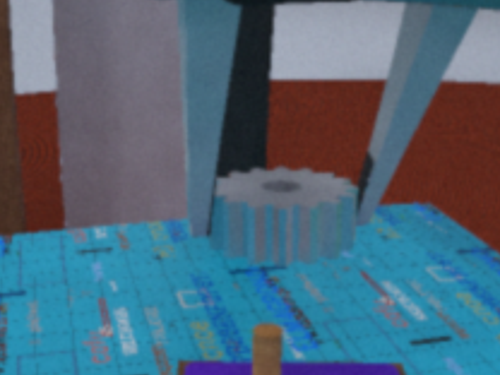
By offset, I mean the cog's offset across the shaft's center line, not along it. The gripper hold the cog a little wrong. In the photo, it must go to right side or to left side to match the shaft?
Left side

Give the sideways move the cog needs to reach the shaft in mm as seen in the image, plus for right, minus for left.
-3.8 mm
